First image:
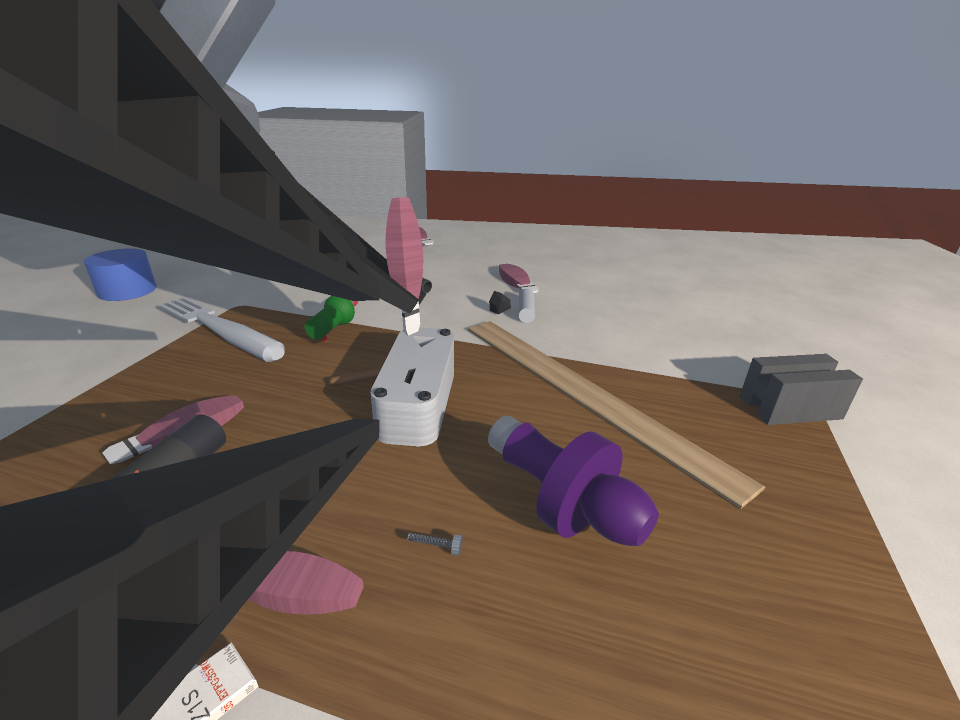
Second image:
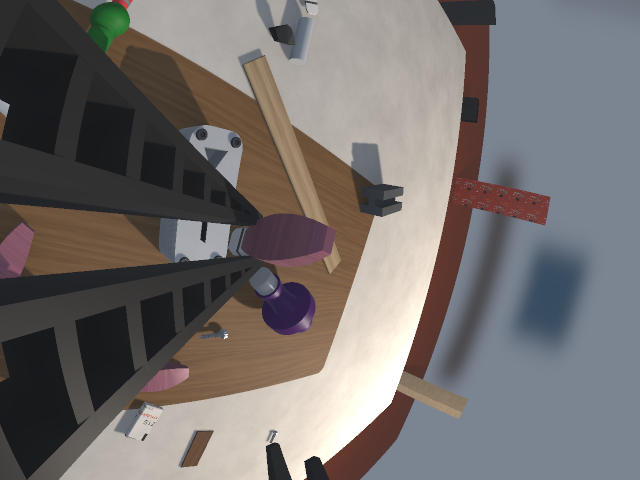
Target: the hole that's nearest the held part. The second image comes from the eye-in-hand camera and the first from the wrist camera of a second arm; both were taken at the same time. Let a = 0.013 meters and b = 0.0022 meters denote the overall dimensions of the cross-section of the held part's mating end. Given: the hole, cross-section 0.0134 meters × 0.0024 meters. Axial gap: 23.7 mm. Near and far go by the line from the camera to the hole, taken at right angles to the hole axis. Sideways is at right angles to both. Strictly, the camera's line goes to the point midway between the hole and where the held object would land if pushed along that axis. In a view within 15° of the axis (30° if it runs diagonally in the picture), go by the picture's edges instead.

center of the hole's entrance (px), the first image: [409, 375]
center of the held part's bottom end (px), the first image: [411, 333]
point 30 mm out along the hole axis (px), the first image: [406, 320]
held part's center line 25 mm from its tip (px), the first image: [407, 279]
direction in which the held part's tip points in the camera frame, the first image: [0.05, 0.96, 0.28]
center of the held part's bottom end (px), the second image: [231, 240]
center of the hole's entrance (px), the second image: [204, 229]
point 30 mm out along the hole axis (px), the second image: [235, 243]
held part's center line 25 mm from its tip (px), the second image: [262, 240]
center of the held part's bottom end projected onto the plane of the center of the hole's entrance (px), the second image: [207, 229]
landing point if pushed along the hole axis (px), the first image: [414, 376]
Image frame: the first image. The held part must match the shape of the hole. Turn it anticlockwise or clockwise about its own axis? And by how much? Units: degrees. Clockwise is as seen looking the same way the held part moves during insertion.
18° anticlockwise
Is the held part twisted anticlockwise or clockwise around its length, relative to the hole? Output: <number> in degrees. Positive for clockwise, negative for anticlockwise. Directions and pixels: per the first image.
18
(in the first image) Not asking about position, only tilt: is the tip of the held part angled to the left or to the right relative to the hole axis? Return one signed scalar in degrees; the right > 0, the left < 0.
2
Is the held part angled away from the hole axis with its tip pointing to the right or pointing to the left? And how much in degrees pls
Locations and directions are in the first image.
2° right
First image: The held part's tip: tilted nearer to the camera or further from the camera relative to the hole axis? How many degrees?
15° nearer
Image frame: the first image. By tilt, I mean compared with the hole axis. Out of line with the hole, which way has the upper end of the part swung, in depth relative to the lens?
Away from the lens
